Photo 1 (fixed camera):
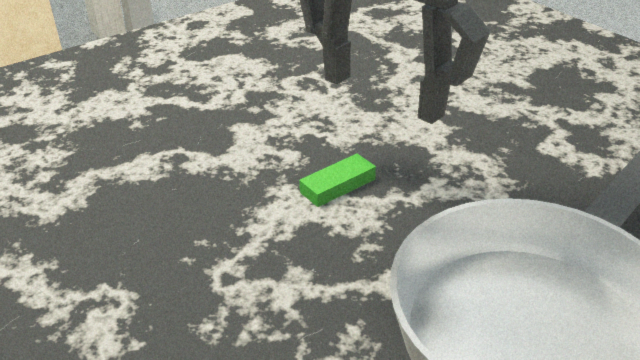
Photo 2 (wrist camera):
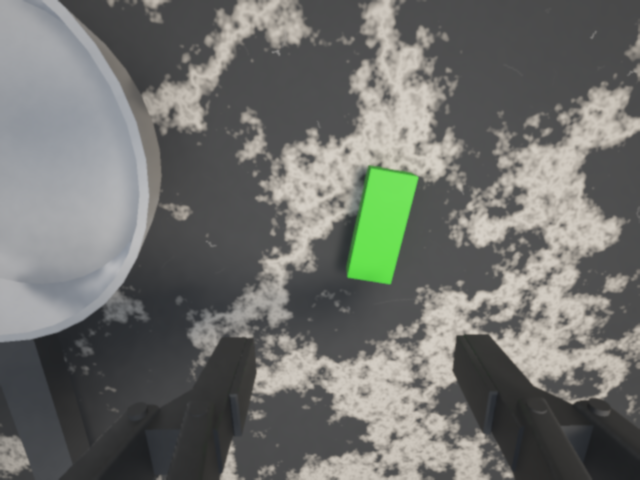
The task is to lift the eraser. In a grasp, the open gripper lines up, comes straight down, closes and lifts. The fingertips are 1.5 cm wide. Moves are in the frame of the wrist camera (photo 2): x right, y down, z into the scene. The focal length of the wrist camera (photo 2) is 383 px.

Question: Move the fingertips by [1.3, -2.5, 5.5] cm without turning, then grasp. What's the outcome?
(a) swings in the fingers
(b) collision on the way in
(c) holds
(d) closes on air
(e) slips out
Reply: c
